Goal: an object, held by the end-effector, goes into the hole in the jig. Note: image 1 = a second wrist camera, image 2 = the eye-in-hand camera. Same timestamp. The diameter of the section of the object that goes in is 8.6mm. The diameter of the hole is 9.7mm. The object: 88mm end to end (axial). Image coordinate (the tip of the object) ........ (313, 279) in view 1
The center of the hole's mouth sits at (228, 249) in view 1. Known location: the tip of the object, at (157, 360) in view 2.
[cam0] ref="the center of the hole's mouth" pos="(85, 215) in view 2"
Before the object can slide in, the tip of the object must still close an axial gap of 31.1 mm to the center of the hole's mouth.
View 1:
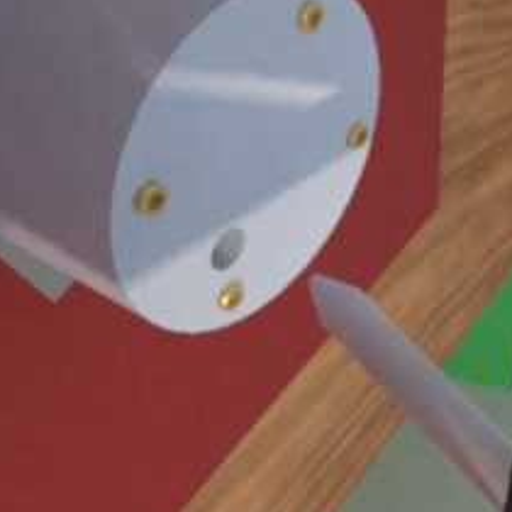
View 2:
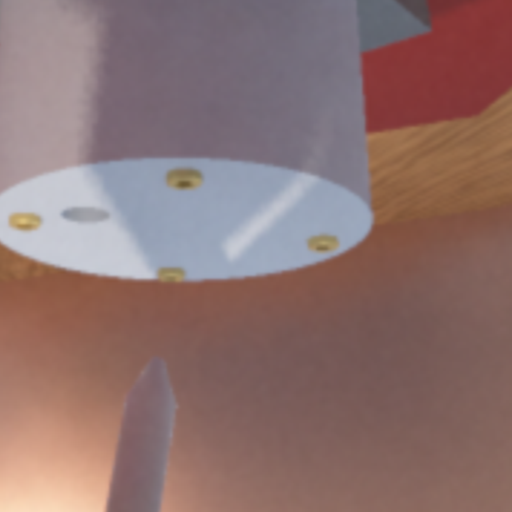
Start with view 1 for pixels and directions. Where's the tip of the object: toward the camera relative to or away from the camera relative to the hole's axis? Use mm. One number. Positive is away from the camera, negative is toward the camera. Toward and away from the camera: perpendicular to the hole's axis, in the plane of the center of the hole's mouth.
-20.7
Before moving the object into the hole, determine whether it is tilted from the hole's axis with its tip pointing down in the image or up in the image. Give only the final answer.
Up
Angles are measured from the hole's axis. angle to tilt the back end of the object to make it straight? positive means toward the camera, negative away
-7°
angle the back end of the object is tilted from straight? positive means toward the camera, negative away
+7°
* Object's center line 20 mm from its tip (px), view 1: (385, 352)
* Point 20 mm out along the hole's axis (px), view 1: (306, 291)
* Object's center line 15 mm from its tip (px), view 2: (143, 443)
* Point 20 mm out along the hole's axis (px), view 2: (82, 316)
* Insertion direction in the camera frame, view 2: [0.03, -0.92, 0.39]
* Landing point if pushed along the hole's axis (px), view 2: (158, 188)
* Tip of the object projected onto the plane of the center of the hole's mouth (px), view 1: (177, 208)
